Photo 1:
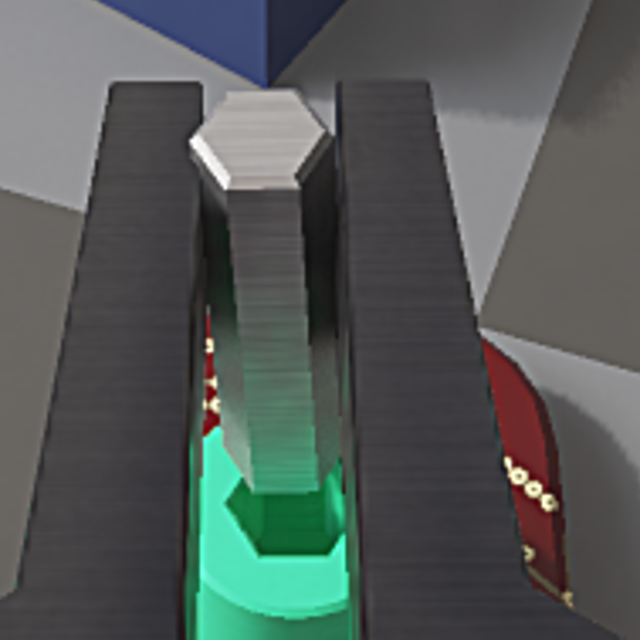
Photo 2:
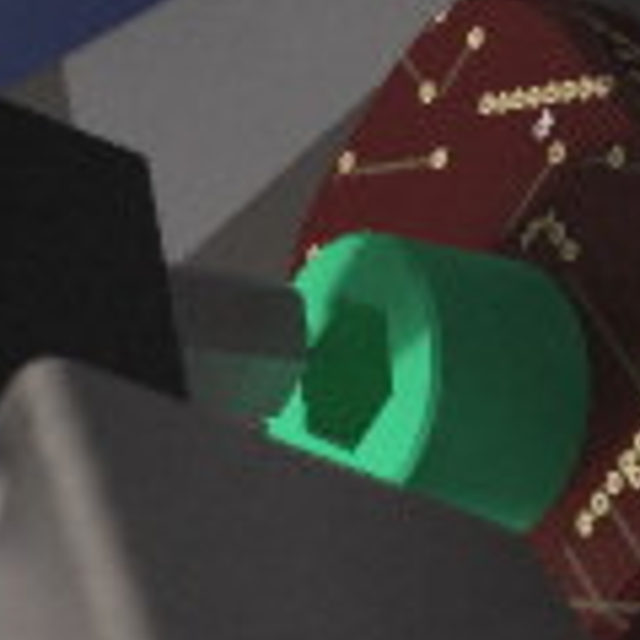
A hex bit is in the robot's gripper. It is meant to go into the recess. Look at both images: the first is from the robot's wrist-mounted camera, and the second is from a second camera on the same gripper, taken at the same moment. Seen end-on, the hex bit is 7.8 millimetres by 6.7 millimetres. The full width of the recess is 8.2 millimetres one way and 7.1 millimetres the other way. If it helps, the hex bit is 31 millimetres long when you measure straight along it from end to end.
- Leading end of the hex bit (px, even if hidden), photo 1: (285, 448)
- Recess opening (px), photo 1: (295, 503)
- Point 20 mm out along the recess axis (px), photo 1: (295, 314)
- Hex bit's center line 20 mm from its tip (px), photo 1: (270, 253)
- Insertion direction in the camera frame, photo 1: [0.00, 0.72, 0.69]
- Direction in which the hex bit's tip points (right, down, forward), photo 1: [0.05, 0.72, 0.69]
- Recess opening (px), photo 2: (344, 372)
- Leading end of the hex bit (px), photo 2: (277, 347)
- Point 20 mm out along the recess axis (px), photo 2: (26, 317)
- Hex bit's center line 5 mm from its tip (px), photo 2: (199, 337)
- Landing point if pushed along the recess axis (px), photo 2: (326, 356)
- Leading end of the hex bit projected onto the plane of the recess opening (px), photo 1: (285, 476)
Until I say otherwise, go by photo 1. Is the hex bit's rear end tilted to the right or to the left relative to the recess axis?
Left
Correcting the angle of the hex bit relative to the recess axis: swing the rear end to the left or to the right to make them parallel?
Right
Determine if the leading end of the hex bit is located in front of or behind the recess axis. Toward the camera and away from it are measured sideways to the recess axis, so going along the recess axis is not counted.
Behind
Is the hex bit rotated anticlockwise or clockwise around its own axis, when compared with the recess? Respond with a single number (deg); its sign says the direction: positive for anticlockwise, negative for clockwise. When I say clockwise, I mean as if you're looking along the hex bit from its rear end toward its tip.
0
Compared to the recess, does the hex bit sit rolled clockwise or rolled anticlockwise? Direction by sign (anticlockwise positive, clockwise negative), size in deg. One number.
0
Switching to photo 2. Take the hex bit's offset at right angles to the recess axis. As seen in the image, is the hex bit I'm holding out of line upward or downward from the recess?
upward
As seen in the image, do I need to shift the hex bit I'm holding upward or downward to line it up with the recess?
downward
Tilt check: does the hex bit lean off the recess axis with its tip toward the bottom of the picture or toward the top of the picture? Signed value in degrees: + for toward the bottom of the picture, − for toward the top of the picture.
-2
